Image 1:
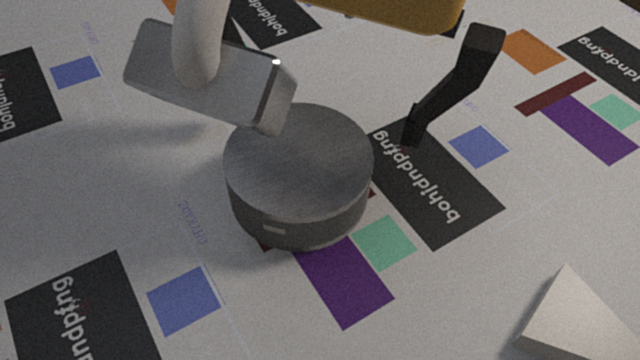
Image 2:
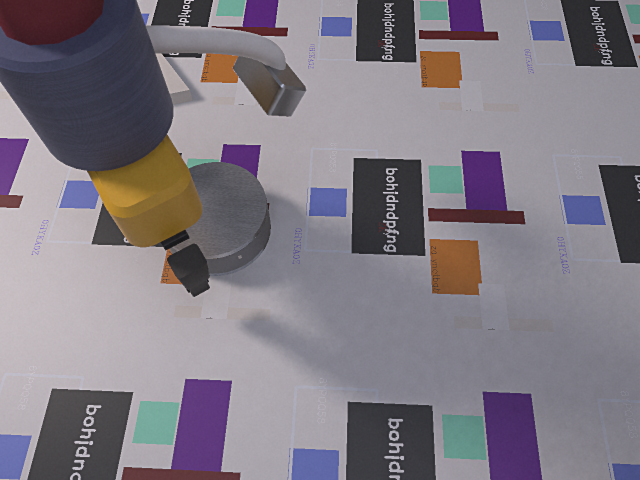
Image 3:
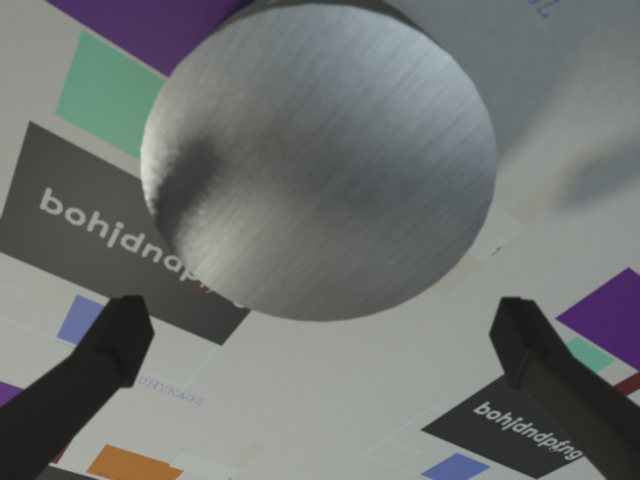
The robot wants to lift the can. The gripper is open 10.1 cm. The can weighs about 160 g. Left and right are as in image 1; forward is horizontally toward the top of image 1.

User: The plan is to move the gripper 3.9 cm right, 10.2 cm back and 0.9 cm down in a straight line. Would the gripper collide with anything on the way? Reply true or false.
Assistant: true
